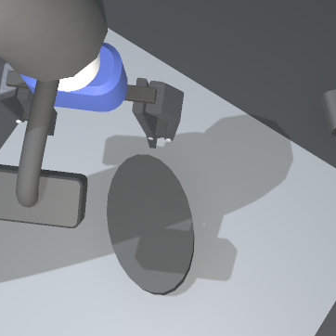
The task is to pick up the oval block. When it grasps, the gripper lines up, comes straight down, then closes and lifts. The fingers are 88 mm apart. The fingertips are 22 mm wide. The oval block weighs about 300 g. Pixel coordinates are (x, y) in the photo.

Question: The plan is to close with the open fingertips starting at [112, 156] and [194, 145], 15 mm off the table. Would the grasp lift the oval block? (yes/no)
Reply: no
